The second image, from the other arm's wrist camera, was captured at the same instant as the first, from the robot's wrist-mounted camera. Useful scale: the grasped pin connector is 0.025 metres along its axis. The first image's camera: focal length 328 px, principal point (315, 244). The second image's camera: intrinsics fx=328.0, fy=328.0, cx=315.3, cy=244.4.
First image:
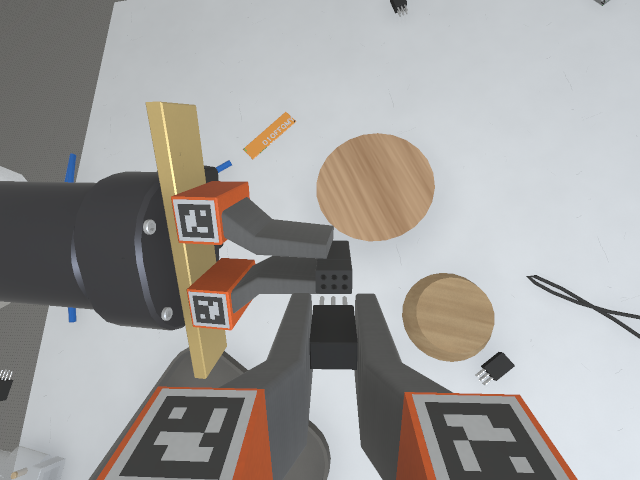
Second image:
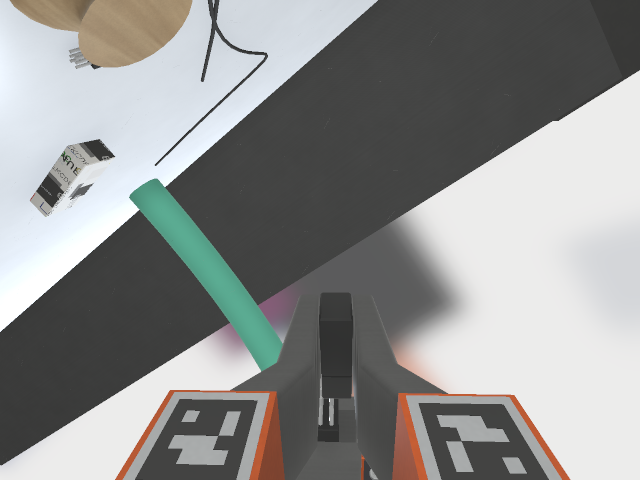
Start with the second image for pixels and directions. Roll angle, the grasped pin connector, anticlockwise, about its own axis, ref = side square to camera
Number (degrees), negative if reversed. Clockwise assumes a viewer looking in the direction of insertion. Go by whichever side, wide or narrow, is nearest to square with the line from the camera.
+3
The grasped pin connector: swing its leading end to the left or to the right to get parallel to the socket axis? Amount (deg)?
0°
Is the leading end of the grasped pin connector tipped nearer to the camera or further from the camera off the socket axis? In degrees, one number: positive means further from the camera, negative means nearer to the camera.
0
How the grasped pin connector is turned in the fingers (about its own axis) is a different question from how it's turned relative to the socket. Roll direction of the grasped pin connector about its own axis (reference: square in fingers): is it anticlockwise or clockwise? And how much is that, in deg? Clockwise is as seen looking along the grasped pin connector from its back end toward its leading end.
0°
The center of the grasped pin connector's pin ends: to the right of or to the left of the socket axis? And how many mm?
Left, 3.5 mm
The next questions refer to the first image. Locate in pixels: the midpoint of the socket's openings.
(333, 282)
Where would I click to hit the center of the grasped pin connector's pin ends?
(333, 302)
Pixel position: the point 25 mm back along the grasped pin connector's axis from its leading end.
(333, 356)
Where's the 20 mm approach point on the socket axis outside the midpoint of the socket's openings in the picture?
(334, 316)
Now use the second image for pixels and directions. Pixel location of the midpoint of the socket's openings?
(336, 381)
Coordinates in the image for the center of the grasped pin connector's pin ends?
(325, 397)
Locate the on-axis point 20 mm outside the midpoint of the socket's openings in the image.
(337, 423)
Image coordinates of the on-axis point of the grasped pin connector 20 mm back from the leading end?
(327, 437)
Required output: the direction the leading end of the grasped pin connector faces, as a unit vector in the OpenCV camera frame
[-0.04, -0.89, -0.45]
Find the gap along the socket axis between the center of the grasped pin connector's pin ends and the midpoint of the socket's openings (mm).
7.2 mm
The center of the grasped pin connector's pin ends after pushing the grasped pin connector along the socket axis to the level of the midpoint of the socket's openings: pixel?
(325, 381)
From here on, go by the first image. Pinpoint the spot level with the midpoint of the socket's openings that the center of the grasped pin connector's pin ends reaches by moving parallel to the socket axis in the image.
(333, 291)
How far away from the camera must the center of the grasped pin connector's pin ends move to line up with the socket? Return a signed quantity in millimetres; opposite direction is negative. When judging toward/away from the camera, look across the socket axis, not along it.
-3.5
